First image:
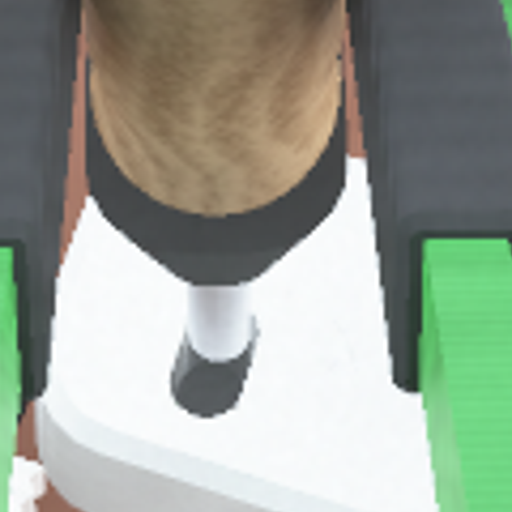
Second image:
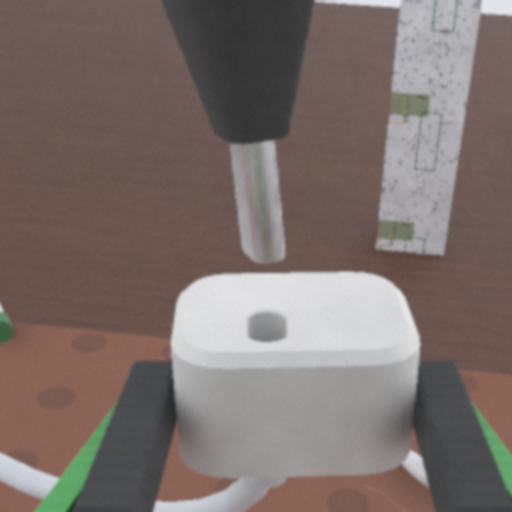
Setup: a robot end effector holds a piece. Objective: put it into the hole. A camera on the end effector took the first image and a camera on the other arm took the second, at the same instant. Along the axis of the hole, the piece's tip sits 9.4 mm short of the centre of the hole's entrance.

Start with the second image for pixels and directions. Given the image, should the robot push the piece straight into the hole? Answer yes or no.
No. Tilt the piece's tail end 5° to the right and 3° nearer to the camera, pivoting on its leading end. Roll it 18° clockwise, as seen from its tail end. Then push it straight in.
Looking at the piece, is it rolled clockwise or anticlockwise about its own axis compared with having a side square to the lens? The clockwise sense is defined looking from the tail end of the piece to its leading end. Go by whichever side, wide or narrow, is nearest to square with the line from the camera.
Anticlockwise
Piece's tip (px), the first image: (219, 307)
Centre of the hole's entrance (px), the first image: (215, 355)
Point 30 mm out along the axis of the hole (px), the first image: (248, 173)
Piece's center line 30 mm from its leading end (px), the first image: (214, 61)
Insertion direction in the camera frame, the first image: [-0.07, 0.49, 0.87]
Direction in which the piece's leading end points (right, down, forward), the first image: [0.00, 0.56, 0.83]
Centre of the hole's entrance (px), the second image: (266, 325)
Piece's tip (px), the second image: (263, 253)
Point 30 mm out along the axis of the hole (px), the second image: (263, 69)
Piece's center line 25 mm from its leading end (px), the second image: (239, 24)
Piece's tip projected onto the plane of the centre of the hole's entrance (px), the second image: (264, 325)
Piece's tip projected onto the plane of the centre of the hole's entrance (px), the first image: (210, 357)
